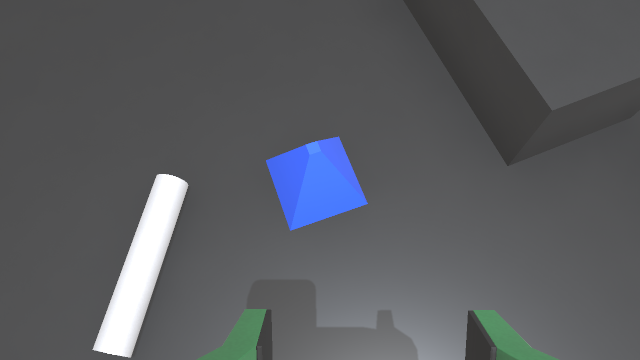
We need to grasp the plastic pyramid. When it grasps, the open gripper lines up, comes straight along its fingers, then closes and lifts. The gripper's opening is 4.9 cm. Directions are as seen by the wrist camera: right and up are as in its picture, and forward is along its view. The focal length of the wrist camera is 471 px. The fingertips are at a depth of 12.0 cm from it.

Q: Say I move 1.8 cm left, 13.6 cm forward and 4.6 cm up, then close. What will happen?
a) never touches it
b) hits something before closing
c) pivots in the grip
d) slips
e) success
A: d

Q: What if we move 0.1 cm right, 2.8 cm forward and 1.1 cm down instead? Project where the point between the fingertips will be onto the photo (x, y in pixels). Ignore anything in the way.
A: (363, 349)

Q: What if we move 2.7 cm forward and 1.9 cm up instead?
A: (359, 253)

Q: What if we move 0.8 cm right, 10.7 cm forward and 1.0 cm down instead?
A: (361, 288)
